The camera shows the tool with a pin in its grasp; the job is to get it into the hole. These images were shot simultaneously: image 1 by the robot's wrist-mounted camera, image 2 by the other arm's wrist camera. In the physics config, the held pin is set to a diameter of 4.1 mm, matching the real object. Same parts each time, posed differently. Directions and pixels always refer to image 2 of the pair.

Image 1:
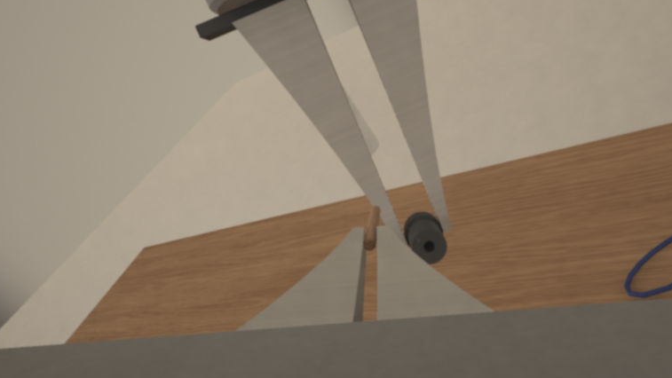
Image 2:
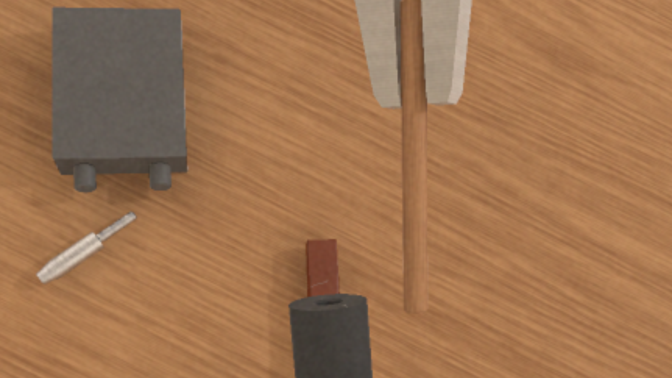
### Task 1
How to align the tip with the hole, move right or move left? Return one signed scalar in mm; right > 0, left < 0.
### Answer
-15
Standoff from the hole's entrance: 2 mm

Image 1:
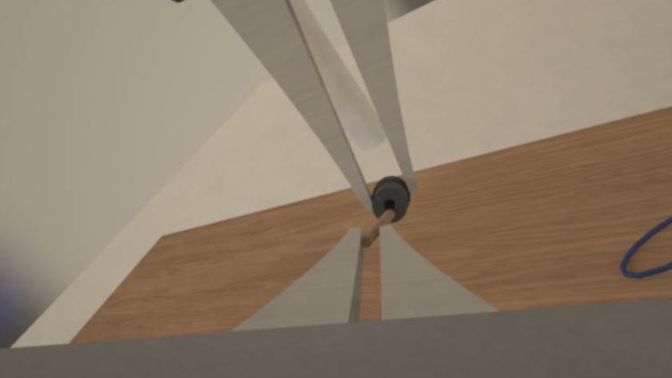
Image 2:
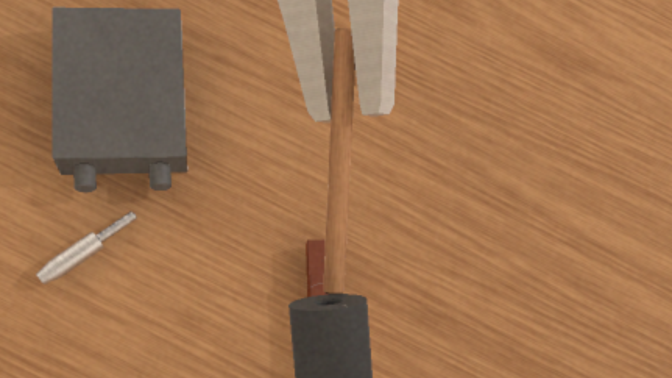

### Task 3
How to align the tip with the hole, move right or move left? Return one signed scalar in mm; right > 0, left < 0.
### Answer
-1
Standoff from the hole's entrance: 1 mm
